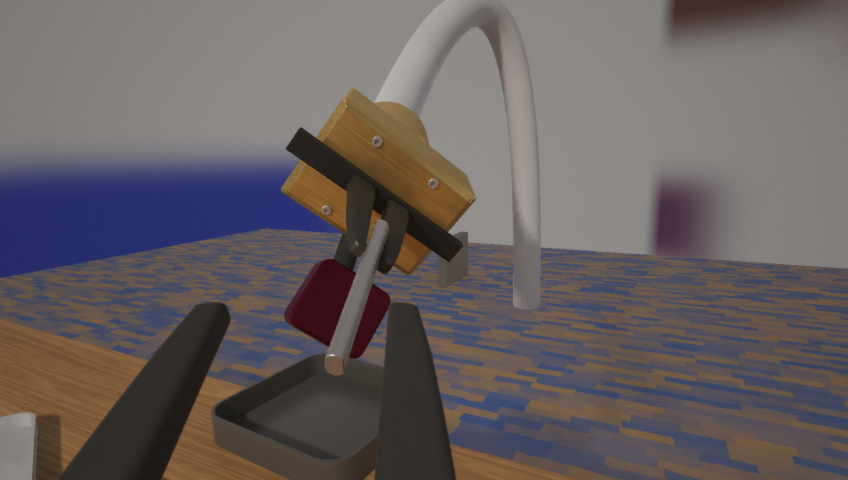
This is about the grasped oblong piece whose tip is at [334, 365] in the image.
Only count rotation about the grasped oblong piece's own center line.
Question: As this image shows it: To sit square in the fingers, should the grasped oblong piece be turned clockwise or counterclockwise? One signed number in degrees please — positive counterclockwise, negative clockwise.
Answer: -32
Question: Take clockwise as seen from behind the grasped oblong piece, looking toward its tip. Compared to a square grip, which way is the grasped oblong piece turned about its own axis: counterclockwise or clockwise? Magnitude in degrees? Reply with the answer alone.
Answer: Clockwise, 32°
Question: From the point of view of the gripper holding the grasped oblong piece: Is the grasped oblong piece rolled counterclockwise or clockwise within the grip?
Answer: Clockwise
